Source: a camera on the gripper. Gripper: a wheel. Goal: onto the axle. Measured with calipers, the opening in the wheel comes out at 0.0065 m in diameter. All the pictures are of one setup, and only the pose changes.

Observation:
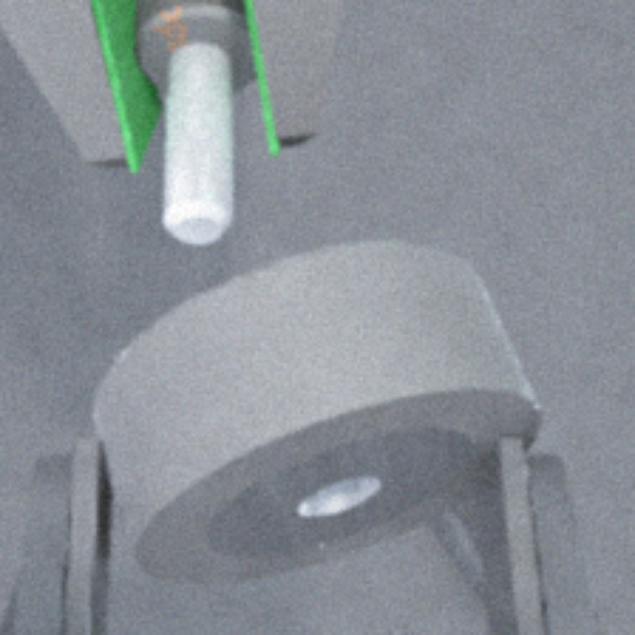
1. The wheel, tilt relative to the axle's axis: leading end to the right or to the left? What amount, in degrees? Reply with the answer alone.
left, 18 degrees
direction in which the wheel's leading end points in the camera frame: [-0.30, -0.87, 0.38]
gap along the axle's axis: 11.2 mm

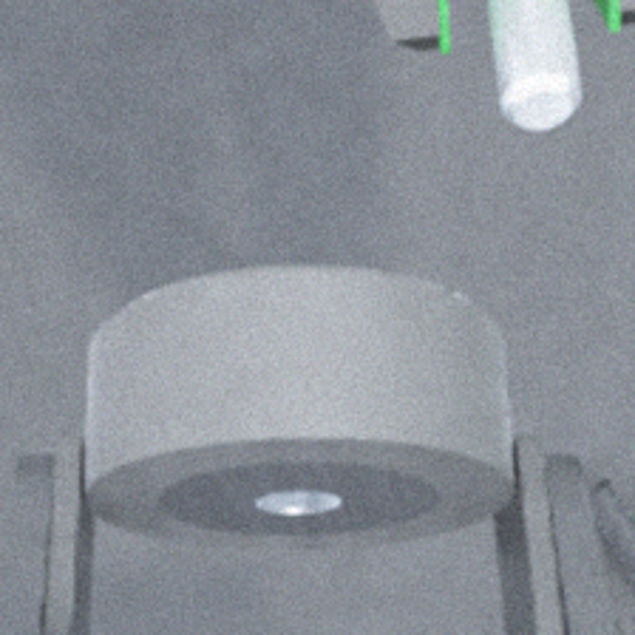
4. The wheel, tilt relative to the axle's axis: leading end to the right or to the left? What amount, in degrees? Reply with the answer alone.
right, 1 degree
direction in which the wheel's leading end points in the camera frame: [-0.01, -0.95, 0.31]
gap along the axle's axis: 9.6 mm

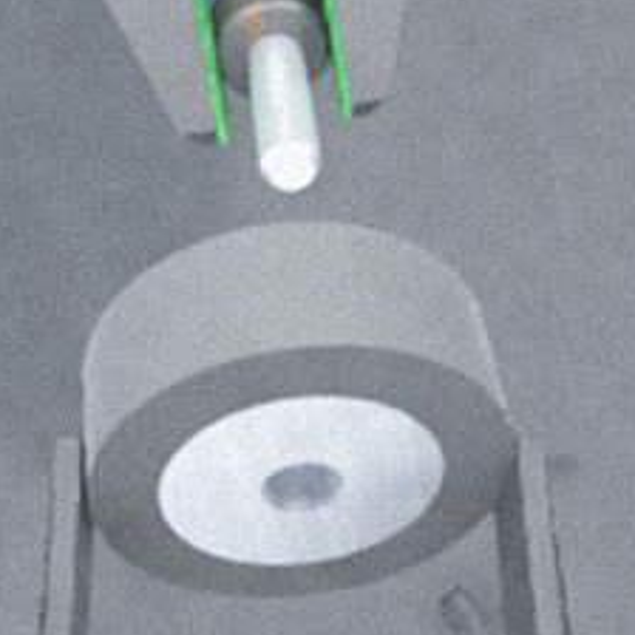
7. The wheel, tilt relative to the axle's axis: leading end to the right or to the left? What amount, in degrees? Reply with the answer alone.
left, 1 degree
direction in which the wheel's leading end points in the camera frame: [-0.09, -0.79, 0.61]
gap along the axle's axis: 23.0 mm

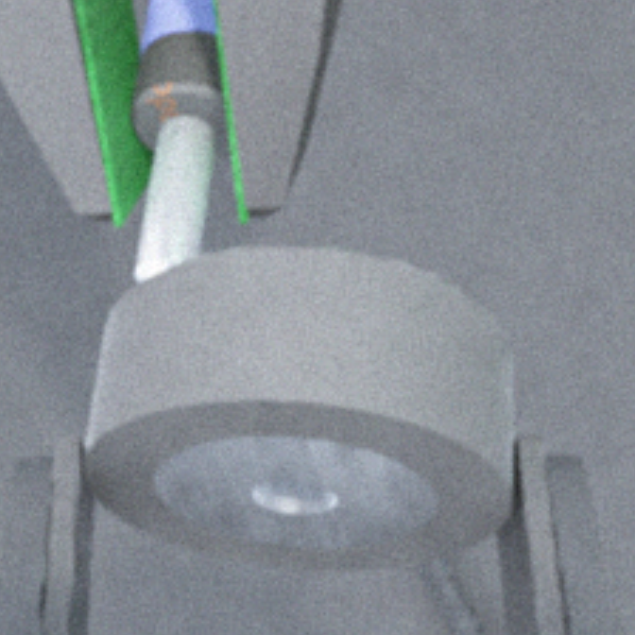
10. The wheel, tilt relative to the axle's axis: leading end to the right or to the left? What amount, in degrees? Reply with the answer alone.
left, 1 degree
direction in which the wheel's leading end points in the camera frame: [0.10, -0.90, 0.43]
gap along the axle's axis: 11.6 mm

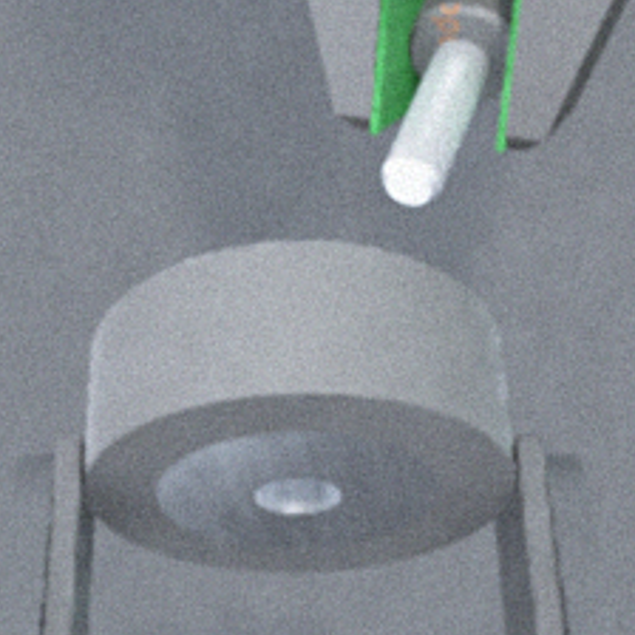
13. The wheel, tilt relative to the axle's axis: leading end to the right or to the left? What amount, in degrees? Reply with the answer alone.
left, 22 degrees
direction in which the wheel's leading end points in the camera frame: [0.00, -0.89, 0.46]
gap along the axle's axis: 23.5 mm

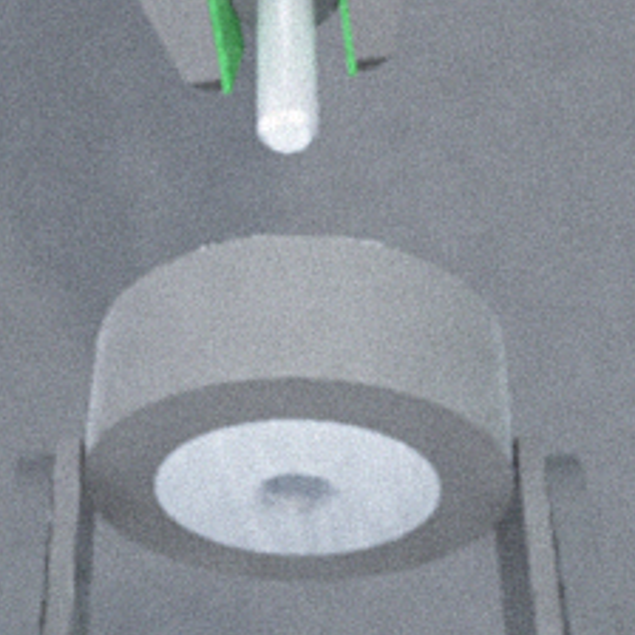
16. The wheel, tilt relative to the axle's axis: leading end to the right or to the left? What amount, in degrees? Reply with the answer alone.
right, 2 degrees
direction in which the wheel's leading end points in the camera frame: [0.04, -0.86, 0.51]
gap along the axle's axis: 27.0 mm

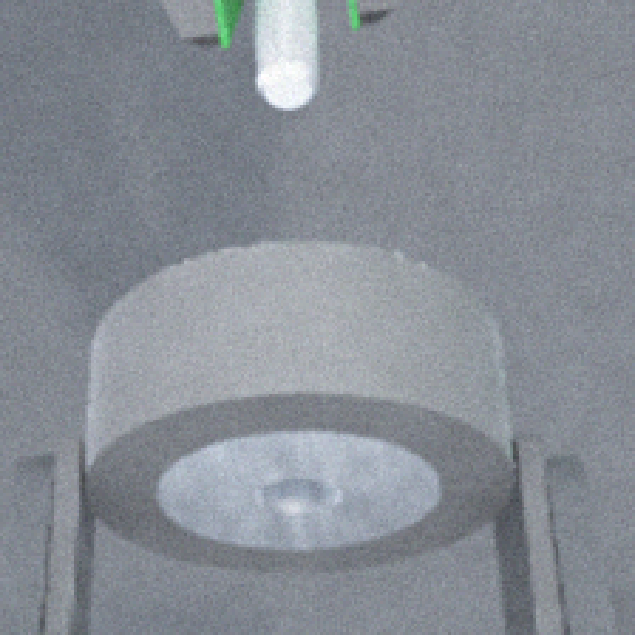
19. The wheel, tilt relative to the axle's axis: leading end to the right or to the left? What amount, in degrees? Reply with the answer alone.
0 degrees
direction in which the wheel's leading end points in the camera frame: [0.00, -0.89, 0.46]
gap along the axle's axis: 27.5 mm

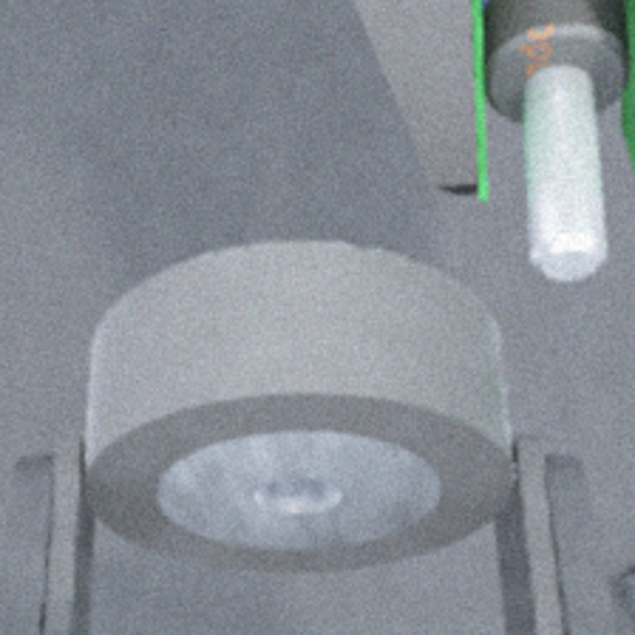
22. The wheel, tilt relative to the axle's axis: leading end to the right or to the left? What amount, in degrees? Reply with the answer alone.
left, 4 degrees
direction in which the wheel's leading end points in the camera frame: [0.00, -0.89, 0.46]
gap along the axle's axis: 4.1 mm
